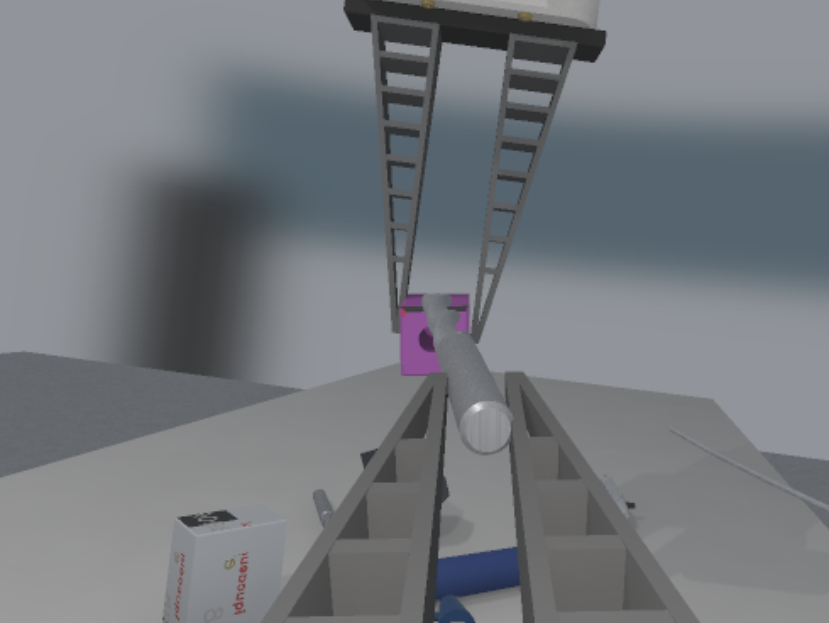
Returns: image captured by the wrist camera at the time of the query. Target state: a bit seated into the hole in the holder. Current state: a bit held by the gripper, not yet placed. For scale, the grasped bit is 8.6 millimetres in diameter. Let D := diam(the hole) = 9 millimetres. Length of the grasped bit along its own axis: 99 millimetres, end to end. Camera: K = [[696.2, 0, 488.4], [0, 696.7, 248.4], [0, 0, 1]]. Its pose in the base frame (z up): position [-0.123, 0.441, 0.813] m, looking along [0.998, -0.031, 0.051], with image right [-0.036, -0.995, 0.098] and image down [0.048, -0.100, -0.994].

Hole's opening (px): [431, 339]
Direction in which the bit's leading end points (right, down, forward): [-0.15, -0.12, 0.98]

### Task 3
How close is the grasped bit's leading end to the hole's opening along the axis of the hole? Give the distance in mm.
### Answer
Hard to tell when looking along the axis: roughly 15 to 40 mm. A side view would help.
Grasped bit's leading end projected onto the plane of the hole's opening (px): [441, 286]
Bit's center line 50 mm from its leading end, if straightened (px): [424, 336]

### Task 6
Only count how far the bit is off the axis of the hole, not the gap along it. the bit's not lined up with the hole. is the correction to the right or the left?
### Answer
to the left

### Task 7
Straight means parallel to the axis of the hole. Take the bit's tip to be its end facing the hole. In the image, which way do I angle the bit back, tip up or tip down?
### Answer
Tip down

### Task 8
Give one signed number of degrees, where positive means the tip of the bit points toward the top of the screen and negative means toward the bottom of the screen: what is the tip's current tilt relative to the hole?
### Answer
2.6

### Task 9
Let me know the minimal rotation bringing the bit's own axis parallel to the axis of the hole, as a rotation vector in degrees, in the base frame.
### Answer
[1, 2, -8]

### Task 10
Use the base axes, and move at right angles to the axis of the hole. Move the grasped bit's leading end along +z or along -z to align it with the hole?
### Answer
-z

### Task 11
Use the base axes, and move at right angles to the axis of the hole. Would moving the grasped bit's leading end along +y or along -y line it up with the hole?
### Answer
+y

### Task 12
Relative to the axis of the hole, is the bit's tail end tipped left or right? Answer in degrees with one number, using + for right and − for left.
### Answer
7.5

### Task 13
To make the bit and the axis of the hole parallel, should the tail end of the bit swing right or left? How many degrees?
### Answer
Left, 7.5°

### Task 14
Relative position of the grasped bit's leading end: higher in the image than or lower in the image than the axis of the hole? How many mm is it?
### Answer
Higher, 17.6 mm

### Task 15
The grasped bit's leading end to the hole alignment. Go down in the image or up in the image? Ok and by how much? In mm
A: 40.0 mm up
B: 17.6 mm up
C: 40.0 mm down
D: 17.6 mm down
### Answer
D

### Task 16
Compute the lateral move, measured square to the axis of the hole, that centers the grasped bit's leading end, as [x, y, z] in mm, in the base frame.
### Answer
[2.3, 1.3, -17.7]
